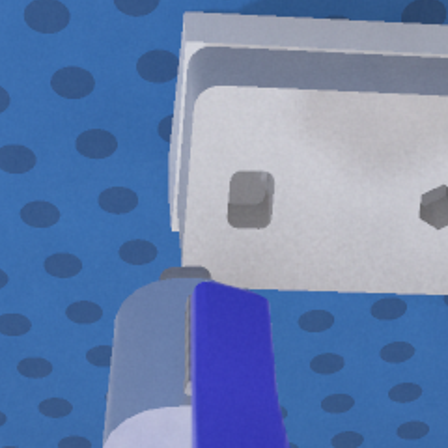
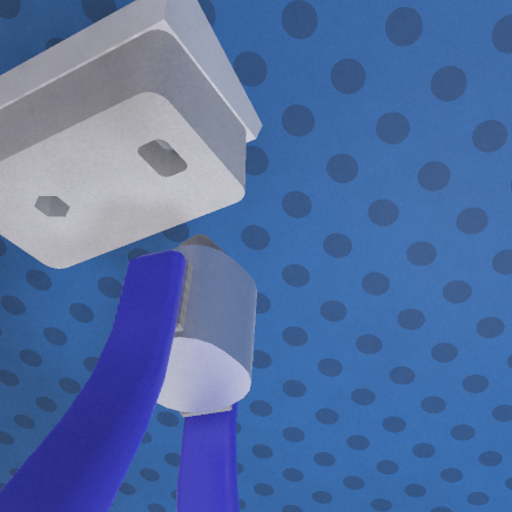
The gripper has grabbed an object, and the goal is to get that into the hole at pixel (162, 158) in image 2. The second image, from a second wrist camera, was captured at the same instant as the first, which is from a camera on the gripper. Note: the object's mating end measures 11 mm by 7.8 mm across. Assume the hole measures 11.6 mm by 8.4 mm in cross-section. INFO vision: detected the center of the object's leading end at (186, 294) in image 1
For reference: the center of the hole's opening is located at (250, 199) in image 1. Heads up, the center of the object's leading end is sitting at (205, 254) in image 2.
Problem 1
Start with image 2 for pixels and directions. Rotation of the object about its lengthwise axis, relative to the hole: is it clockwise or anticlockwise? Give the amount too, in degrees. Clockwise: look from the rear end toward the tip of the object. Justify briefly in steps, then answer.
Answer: Across its tip, its midline runs from (188, 238) to (221, 268)
Matched to the hole, that would run from (191, 237) to (219, 270)
So it's rolled about 7° anticlockwise
=> anticlockwise, 7°
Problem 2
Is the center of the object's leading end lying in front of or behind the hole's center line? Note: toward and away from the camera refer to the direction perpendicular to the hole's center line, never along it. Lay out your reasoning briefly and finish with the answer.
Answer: Image 2: tip at (205, 254), hole at (162, 158)
Image 1: tip at (186, 294), hole at (250, 199)
Let g be the gap along the axis, d the offset away from image 2's camera, and s the offset to the right in image 2
s ≈ 11.3 mm
In image 2 it looks 18.0 mm out along the axis: 0.71 g + 0.7 d - 0.03 s = 18.0
In image 1 it looks 11.2 mm out along the axis: 0.47 g - 0.48 d - 0.74 s = 11.2
Solving: g = 33.6 mm, d = -7.9 mm
=> in front
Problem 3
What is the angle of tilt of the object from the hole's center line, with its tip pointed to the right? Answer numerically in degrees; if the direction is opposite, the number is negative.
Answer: +4
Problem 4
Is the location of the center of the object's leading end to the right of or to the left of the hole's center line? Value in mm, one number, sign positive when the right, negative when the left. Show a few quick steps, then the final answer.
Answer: Tip at (205, 254), hole at (162, 158)
Gap along the axis ≈ 33.6 mm
Pushed straight in, it lands at (212, 140)
Its miss has a component of 48.0 px to the right
Scale that way ≈ 4.25 px/mm
Offset = 48.0 / 4.25 = 11.3 mm
=> +11.3
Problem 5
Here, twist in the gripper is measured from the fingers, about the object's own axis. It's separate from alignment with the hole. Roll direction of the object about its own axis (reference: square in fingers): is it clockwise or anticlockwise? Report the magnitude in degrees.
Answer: anticlockwise, 21°
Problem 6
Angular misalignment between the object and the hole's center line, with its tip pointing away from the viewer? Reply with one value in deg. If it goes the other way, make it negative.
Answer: +9
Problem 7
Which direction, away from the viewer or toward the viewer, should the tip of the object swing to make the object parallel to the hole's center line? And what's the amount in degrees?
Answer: toward, 9°
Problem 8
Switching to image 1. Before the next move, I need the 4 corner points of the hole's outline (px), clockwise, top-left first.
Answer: (230, 169), (276, 171), (270, 229), (226, 228)
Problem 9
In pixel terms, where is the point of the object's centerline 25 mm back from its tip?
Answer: (185, 428)
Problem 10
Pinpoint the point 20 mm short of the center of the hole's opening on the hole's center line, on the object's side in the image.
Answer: (264, 256)
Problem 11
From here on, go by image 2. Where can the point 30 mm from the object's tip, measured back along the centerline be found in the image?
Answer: (189, 368)
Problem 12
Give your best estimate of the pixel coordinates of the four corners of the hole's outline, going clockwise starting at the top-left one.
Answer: (133, 149), (161, 136), (191, 167), (163, 179)
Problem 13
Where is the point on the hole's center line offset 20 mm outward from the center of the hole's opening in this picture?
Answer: (155, 222)
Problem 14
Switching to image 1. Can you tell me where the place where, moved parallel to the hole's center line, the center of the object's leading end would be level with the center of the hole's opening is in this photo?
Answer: (176, 192)
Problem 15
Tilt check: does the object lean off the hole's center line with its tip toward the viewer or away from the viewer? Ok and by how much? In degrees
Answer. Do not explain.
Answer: toward, 8°
